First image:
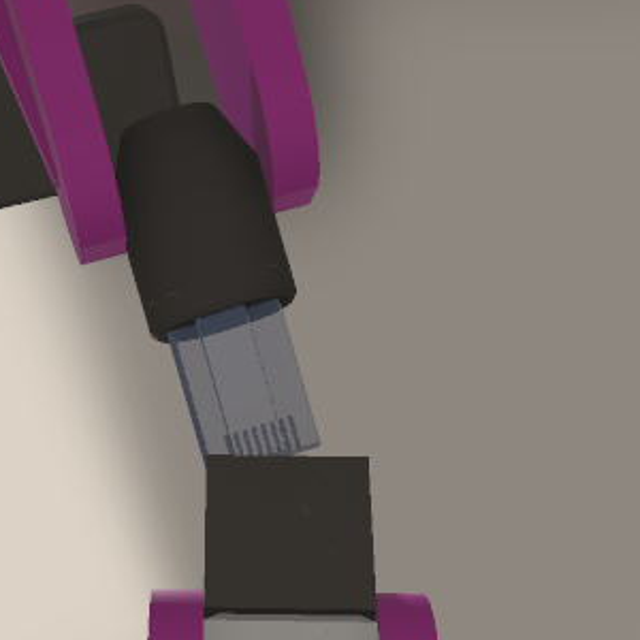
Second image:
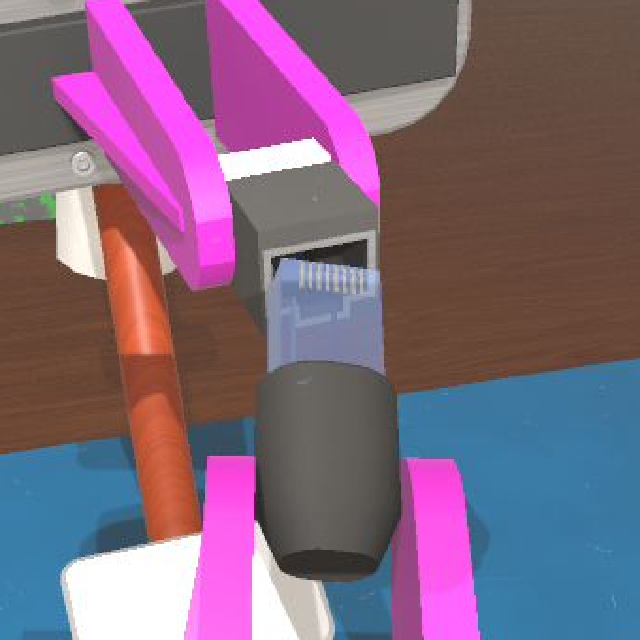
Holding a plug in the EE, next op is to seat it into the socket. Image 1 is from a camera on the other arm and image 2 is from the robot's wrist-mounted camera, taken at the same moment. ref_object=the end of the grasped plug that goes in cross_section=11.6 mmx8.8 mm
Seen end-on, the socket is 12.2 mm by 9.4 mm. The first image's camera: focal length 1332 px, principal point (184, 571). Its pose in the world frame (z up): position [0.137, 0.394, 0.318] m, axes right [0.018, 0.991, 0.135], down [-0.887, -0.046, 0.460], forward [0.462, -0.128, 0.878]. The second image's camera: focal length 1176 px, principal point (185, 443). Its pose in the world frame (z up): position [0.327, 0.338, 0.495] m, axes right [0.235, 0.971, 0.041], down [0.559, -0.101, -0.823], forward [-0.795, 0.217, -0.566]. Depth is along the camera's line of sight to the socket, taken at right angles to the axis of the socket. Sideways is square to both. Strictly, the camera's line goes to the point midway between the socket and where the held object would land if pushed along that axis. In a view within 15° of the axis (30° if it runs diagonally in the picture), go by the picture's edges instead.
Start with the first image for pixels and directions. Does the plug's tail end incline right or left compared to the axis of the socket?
Left
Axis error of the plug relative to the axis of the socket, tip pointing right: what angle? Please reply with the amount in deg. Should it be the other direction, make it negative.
15
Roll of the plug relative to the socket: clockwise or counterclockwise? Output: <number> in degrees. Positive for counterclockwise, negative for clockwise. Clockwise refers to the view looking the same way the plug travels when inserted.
-12
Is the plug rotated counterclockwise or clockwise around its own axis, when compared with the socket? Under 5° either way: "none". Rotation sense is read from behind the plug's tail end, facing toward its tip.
Clockwise
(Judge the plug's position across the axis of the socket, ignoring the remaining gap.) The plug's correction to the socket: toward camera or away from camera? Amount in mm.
Toward camera, 2.3 mm.
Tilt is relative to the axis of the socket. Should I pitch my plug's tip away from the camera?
No.
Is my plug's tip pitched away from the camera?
Yes.
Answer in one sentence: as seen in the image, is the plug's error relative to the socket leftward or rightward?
Its error is leftward.
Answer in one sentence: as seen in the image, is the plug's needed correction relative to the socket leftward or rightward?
Its needed correction is rightward.
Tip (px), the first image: (265, 460)
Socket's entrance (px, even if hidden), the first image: (282, 496)
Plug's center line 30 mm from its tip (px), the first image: (184, 179)
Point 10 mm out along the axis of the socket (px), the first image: (281, 412)
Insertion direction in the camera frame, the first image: [-0.02, 0.88, -0.47]
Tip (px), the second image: (323, 279)
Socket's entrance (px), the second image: (320, 274)
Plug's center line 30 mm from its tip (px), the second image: (327, 513)
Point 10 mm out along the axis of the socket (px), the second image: (348, 311)
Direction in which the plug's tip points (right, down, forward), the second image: [0.04, -0.88, 0.47]
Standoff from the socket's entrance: 5.7 mm
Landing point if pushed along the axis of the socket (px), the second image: (307, 258)
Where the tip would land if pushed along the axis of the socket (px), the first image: (266, 508)
